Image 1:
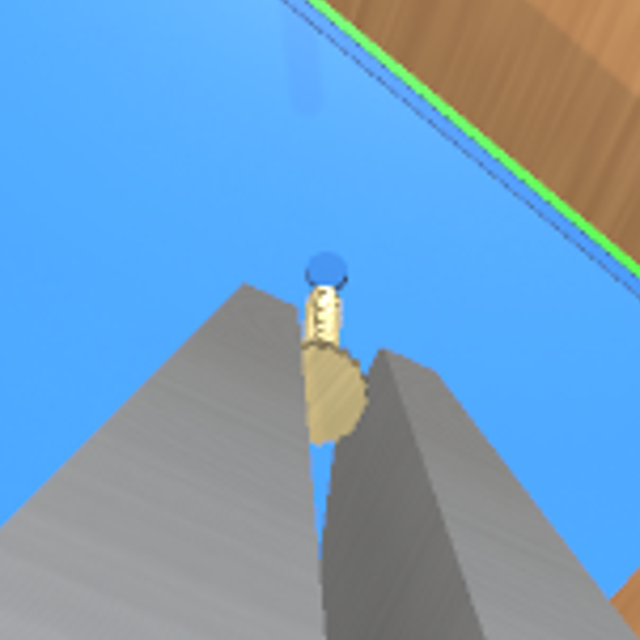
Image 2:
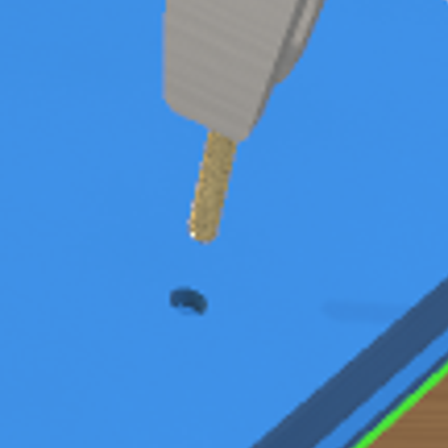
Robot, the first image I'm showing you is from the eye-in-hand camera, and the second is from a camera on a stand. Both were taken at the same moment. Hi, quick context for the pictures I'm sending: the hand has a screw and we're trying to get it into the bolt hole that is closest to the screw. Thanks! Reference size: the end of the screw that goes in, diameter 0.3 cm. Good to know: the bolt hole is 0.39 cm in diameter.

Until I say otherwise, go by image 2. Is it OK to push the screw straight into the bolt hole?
Yes. It's lined up and straight, so push it straight in.
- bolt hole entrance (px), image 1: [326, 272]
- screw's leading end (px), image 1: [323, 302]
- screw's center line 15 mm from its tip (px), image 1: [319, 350]
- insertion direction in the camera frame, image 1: [-0.02, -0.26, 0.96]
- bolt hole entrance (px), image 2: [188, 302]
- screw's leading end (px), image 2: [201, 233]
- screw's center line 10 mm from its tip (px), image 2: [217, 163]
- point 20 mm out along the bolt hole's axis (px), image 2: [218, 166]
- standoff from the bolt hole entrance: 10.3 mm
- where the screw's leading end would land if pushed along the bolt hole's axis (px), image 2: [186, 301]
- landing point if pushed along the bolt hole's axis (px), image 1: [325, 274]
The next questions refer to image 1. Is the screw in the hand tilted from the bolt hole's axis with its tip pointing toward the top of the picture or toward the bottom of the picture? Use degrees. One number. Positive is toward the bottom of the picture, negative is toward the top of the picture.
0
